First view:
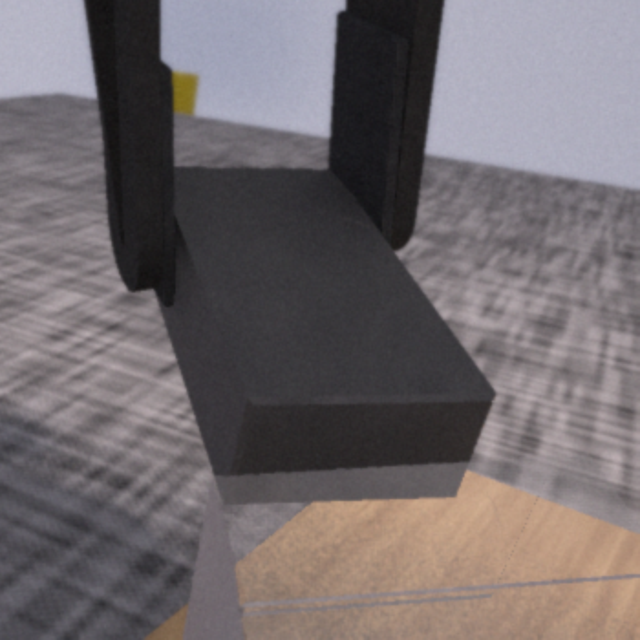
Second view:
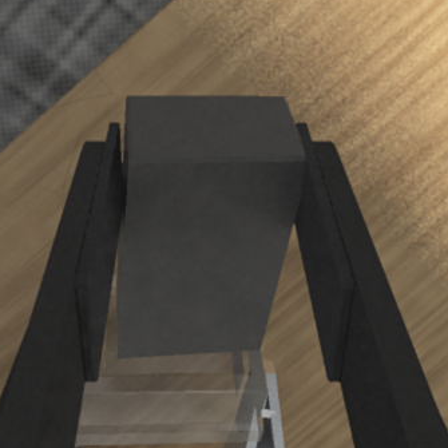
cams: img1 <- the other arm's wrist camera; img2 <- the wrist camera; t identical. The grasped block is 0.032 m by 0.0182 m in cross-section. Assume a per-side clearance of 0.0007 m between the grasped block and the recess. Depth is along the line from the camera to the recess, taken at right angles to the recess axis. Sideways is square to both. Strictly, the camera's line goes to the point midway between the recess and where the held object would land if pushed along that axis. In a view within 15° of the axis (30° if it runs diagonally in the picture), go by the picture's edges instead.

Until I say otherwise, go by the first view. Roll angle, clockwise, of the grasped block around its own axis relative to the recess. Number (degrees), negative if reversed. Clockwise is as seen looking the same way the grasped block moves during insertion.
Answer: -3
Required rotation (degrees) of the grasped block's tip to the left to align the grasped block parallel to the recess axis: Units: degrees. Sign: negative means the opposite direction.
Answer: 2
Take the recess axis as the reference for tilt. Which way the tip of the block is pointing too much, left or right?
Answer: It points too much to the right.
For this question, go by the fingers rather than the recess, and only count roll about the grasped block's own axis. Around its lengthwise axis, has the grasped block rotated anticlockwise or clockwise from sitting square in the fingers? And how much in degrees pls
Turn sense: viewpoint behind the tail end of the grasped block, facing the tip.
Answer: 7° anticlockwise
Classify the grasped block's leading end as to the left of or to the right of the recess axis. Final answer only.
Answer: right
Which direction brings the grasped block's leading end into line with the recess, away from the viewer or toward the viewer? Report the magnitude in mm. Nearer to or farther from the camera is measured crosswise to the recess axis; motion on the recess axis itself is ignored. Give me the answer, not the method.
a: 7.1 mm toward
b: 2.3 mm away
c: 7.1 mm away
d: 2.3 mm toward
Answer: b
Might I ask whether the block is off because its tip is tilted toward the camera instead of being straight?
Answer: Yes
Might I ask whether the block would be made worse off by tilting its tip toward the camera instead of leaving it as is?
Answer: Yes
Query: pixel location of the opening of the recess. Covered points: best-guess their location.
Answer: [374, 547]
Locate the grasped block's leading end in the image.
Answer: [359, 453]
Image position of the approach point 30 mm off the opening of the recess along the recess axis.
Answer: [297, 369]
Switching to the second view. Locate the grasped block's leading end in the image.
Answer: [185, 317]
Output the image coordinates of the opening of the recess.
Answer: [174, 329]
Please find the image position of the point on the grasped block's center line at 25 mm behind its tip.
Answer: [195, 246]
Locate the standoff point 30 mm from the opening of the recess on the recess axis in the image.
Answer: [186, 256]
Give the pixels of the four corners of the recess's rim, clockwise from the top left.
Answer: [108, 292], [235, 292], [245, 369], [104, 371]
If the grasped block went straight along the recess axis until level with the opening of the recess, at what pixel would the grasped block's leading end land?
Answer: [180, 342]
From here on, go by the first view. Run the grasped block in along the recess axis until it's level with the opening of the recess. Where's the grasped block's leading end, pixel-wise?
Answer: [393, 528]
